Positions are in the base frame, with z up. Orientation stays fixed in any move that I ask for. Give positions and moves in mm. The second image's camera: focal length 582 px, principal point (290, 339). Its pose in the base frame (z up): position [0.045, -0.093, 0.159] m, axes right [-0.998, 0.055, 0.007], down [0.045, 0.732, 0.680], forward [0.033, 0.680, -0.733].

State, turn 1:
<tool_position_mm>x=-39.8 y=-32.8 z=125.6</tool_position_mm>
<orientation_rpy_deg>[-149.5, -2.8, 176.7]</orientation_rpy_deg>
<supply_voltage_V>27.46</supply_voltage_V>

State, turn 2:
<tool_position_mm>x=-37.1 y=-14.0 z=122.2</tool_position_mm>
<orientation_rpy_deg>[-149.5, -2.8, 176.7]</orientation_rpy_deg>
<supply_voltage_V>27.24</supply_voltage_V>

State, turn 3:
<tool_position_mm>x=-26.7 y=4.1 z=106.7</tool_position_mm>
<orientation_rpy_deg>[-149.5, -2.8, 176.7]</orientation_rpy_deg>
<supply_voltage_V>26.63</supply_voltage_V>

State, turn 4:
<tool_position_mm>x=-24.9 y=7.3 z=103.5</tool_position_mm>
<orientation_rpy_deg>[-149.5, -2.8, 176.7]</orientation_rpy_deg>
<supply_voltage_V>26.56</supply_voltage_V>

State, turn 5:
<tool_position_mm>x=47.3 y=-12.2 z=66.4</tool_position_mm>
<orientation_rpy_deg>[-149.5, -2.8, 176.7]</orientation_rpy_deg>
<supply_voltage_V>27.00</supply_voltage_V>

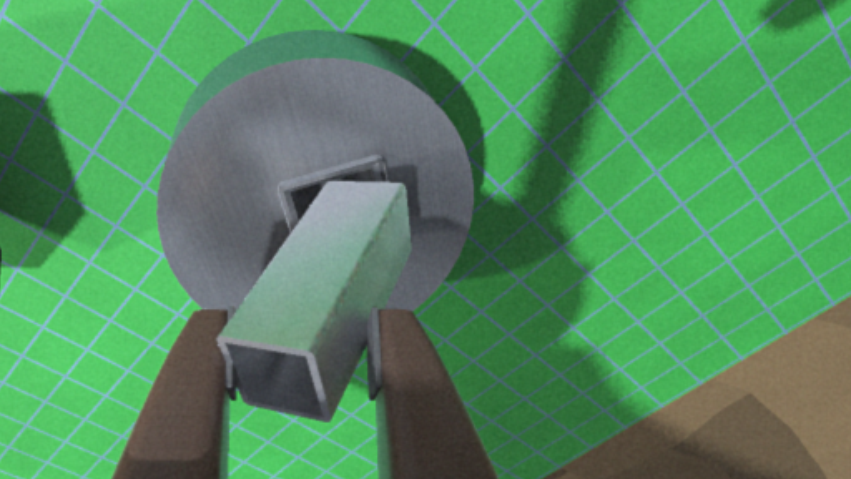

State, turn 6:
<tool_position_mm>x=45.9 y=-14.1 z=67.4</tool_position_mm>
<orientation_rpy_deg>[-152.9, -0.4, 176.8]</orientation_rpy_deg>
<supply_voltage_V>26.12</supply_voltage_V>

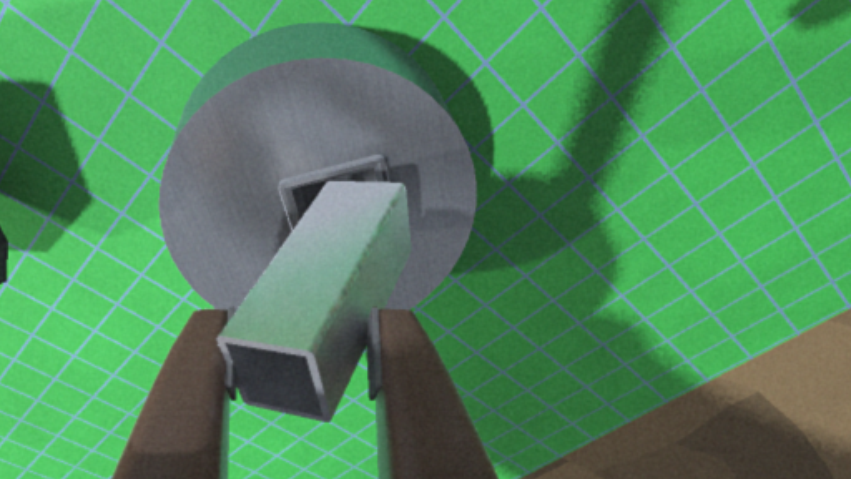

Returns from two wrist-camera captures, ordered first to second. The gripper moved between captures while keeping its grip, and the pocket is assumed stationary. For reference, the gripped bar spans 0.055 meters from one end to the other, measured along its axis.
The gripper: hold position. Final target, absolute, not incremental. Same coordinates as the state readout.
x=45.9 y=-14.1 z=67.4
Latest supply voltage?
26.12 V
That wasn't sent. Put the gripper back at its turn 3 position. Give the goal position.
x=-26.7 y=4.1 z=106.7
